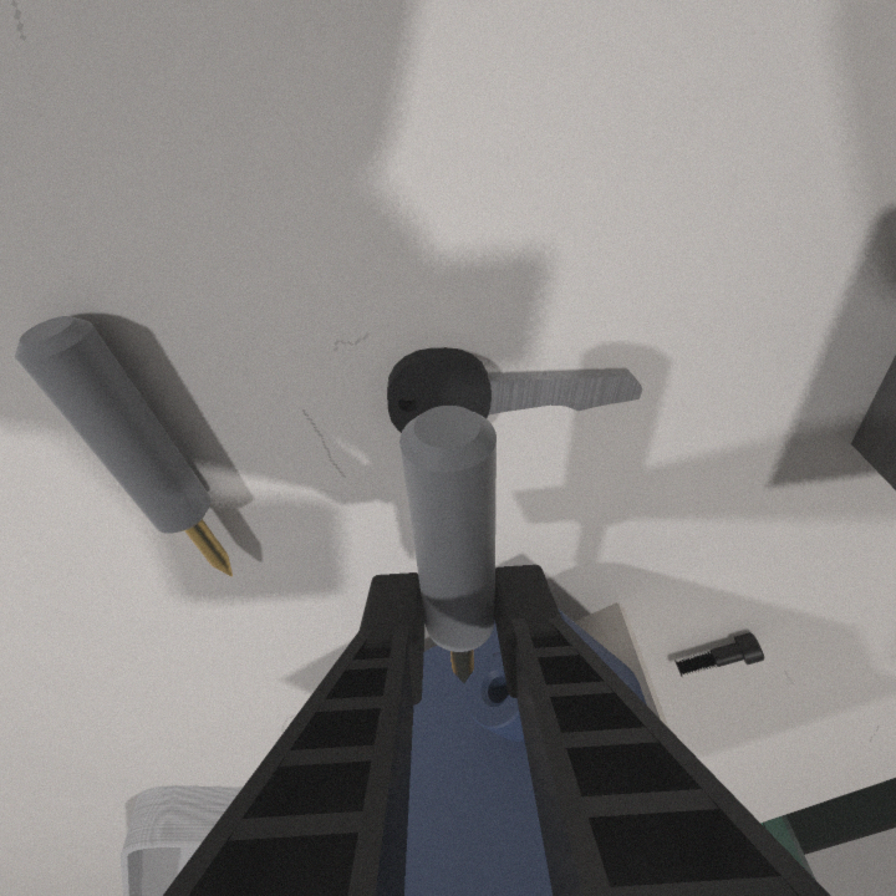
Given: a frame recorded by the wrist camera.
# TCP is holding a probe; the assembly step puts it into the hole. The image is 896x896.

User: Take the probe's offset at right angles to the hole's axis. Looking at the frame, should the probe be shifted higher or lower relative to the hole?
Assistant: Higher

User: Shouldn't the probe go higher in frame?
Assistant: Yes

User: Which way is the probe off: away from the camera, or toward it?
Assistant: away

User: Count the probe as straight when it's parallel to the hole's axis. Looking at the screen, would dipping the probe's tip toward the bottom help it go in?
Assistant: No

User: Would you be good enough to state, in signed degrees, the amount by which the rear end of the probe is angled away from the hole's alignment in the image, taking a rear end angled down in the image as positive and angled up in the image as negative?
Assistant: -22°

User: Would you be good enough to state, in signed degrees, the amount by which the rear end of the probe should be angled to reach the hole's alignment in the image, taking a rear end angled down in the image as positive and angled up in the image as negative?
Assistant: +22°

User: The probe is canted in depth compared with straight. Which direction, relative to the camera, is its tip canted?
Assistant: Away from the camera
